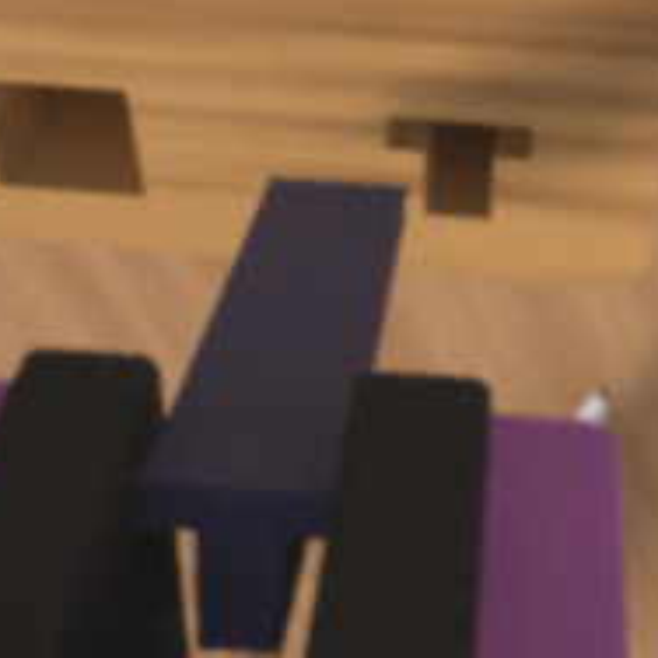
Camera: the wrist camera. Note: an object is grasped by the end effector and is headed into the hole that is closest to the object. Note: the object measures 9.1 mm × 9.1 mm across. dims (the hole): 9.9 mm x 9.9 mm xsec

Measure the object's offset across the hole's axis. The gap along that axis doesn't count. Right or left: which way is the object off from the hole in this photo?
It's off to the left.

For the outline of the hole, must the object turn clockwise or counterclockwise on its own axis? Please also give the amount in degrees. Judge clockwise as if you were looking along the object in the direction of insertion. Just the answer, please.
0°

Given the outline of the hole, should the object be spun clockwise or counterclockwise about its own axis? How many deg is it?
0°

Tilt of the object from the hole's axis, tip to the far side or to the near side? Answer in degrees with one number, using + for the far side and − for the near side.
20

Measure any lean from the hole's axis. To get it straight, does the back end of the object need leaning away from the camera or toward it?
Away from the camera

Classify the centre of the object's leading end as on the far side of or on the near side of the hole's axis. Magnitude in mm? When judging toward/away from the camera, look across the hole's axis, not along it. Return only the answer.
Far side, 3.1 mm

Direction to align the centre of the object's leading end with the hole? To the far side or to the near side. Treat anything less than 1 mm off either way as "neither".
Near side

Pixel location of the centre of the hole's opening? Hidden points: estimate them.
[458, 171]

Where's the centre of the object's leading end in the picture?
[337, 242]

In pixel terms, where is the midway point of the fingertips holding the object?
[267, 521]

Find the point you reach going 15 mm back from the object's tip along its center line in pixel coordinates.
[291, 397]

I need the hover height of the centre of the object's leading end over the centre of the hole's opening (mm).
4.9 mm

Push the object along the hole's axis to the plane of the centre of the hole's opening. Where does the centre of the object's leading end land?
[350, 183]

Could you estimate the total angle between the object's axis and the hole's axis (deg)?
20°
